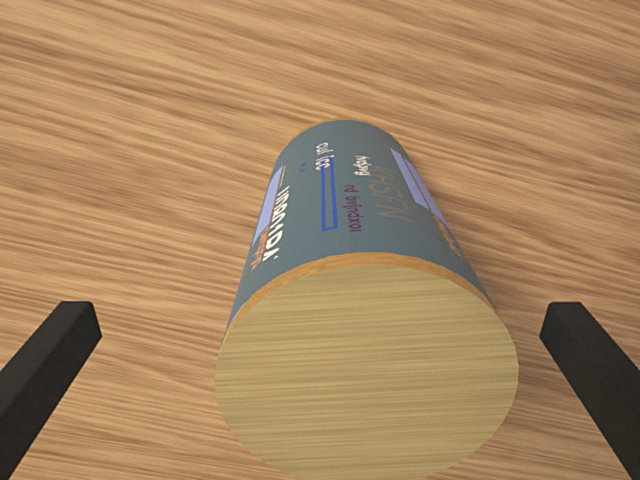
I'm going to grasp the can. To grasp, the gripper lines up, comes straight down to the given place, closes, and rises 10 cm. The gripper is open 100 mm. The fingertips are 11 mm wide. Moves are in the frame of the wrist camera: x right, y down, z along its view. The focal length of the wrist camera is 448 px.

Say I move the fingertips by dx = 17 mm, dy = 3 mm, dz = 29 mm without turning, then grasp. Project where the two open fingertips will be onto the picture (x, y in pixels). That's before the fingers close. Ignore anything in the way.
[206, 310] and [550, 311]

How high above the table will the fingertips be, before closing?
88 mm

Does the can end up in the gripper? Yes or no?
Yes

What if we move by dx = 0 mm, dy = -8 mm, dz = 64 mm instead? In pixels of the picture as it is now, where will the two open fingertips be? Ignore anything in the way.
[185, 264] and [455, 264]

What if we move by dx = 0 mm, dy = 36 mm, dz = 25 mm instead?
[143, 430] and [497, 431]
